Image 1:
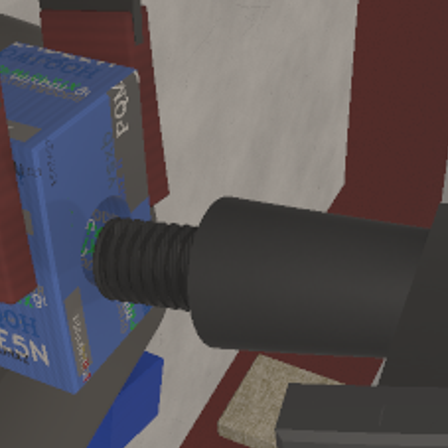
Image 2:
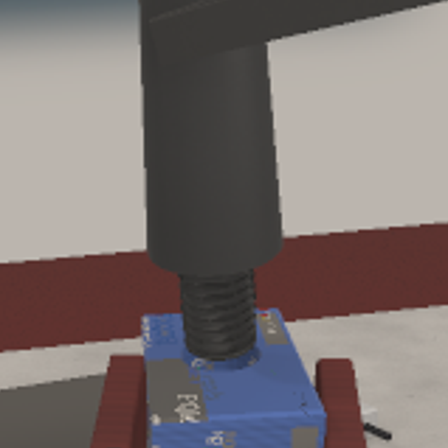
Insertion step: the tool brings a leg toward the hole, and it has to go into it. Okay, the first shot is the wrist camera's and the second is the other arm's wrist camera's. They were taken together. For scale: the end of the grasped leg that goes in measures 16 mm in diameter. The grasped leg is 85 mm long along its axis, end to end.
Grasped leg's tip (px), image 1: (113, 258)
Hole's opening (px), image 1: (107, 240)
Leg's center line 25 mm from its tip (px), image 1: (232, 273)
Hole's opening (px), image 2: (220, 353)
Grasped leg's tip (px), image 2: (220, 342)
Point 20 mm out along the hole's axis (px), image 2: (220, 264)
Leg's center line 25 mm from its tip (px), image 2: (214, 236)
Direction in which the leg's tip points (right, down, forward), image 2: [0.10, 0.79, 0.60]
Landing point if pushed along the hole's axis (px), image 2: (220, 347)
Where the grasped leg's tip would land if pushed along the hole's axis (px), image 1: (108, 256)

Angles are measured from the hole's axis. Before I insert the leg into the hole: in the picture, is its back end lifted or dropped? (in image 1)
Lifted

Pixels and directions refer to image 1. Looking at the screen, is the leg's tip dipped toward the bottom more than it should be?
Yes

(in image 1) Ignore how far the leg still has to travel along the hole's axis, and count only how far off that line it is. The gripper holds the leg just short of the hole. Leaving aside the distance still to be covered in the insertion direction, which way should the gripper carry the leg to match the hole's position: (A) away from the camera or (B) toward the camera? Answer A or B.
B

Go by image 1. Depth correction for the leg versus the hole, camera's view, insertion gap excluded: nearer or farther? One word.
nearer

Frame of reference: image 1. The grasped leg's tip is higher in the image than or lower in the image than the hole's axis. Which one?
Lower

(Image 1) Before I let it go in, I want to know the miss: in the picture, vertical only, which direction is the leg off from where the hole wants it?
Down

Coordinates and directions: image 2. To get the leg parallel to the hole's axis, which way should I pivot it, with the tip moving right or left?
Left

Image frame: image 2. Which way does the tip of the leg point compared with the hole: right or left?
Right
